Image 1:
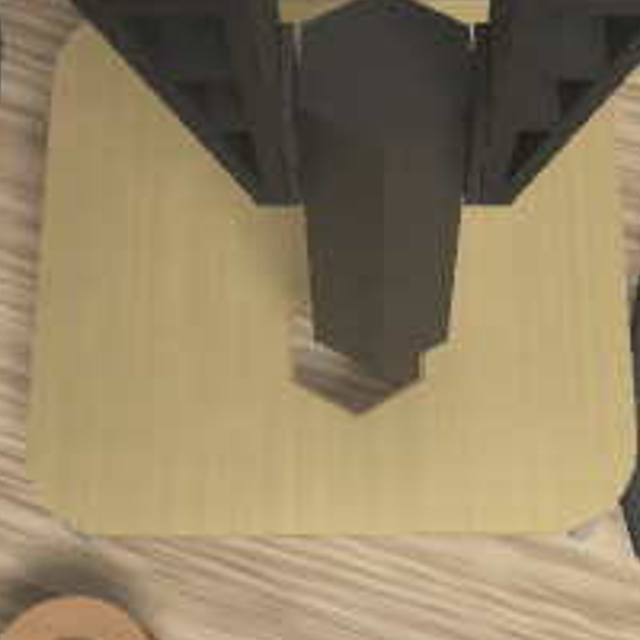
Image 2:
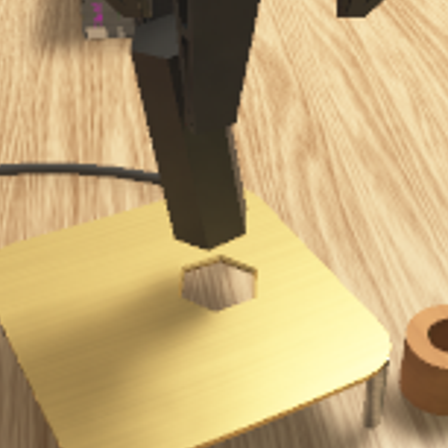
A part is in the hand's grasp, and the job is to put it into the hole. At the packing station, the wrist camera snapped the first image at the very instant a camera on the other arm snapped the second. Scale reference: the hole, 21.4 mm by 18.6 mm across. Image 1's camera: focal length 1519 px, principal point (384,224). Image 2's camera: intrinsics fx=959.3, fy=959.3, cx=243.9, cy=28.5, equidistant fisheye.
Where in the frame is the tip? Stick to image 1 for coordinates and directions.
(380,305)
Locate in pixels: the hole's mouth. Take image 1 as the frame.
(355,340)
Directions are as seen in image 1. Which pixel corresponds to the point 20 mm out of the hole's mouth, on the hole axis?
(353,298)
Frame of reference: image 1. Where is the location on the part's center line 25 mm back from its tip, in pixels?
(382,214)
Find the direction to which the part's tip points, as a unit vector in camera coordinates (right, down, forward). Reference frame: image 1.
[-0.01, 0.49, 0.87]
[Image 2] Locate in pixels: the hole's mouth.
(218,282)
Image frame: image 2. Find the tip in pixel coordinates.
(211,223)
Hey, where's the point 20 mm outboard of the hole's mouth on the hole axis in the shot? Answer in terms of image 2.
(217,222)
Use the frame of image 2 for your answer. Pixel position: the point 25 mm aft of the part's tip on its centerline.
(194,145)
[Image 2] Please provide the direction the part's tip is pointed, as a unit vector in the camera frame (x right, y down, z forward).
[0.14, 0.86, 0.49]
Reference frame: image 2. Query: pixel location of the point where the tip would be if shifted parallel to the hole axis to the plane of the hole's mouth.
(212,274)
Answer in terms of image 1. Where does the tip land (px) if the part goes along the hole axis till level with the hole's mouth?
(381,341)
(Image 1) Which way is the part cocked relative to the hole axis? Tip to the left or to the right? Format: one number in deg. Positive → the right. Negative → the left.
-1
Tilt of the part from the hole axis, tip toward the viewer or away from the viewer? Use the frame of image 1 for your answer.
toward
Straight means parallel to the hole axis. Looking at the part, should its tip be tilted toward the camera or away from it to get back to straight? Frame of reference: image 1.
away
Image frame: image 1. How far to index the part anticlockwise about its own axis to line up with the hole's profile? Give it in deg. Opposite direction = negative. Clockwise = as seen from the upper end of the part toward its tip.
1
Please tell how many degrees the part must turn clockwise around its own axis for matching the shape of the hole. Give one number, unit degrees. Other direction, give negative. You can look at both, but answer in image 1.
-1
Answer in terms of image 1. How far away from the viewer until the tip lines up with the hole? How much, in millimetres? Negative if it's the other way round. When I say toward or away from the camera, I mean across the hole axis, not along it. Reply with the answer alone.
0
